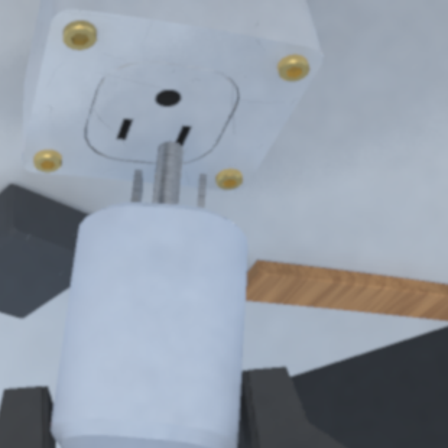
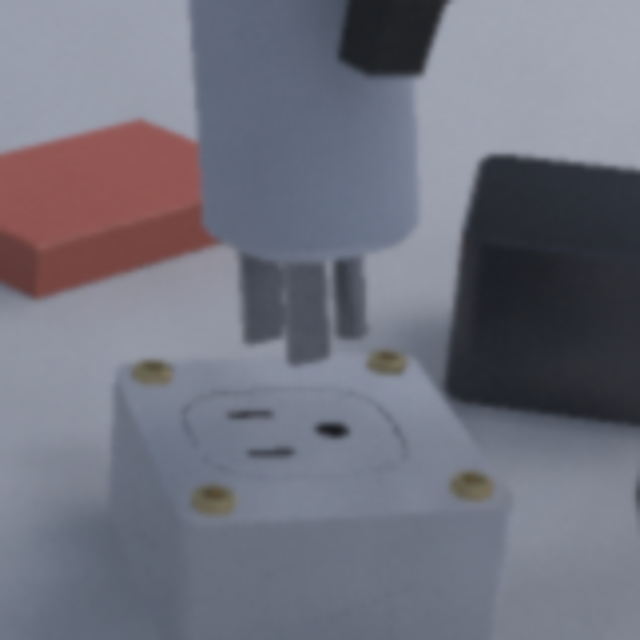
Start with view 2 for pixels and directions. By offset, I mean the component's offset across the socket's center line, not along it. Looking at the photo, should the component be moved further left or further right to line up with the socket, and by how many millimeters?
Further left, 2 mm

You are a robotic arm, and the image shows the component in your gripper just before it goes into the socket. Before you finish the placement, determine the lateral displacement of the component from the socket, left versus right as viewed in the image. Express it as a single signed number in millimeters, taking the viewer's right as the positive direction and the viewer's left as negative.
+2 mm

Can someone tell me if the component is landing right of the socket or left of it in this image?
It's landing right of it.

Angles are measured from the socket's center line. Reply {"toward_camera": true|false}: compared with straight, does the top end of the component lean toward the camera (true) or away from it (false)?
{"toward_camera": false}

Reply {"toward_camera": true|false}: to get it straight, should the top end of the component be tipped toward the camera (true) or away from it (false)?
{"toward_camera": true}

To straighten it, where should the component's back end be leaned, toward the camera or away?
It should be leaned toward the camera.

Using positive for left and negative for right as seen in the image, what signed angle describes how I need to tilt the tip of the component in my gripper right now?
8°

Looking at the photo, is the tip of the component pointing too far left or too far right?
It's pointing too far right.

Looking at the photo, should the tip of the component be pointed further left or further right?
It should be pointed further left.
